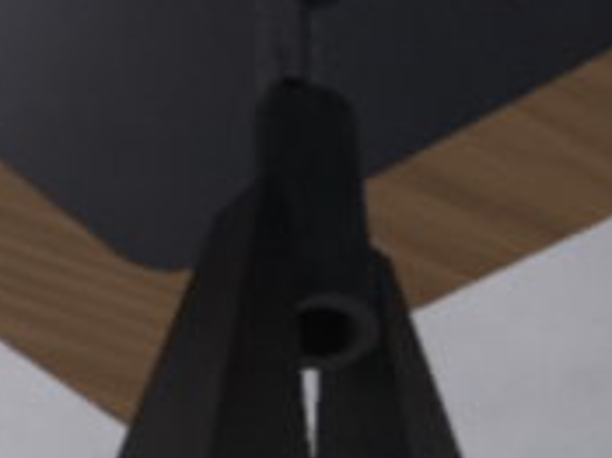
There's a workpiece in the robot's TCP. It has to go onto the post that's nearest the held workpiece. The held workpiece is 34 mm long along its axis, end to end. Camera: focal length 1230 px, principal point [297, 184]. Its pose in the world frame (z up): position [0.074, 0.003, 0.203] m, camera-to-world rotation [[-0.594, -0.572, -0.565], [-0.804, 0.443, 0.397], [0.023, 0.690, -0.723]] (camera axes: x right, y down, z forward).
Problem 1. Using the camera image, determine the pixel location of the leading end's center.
[303, 123]

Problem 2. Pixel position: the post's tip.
[288, 96]

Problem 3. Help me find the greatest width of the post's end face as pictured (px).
52 px

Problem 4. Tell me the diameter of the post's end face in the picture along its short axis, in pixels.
40 px

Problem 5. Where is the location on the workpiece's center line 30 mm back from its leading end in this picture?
[316, 304]

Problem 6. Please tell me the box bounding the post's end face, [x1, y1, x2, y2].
[263, 76, 314, 116]

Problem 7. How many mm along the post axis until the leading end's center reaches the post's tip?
4.9 mm

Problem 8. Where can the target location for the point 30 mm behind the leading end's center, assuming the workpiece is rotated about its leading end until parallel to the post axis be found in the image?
[310, 299]

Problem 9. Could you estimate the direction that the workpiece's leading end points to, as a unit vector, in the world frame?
[0.03, 0.00, -1.00]

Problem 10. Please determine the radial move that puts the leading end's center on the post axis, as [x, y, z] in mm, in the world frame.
[1.4, 1.2, 0.0]

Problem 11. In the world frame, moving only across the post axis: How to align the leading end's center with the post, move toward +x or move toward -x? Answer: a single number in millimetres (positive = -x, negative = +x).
-1.4

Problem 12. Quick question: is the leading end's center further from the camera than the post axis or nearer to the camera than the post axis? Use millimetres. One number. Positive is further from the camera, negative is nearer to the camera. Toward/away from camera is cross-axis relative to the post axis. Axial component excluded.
+0.5

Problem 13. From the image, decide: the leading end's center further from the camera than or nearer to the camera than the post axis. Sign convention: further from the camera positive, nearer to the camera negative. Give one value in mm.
+0.5

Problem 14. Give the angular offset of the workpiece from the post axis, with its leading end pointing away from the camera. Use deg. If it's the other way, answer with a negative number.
-2

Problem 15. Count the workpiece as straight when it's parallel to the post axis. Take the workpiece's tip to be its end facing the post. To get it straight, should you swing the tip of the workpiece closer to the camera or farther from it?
farther

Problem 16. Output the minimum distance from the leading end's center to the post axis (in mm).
1.9 mm
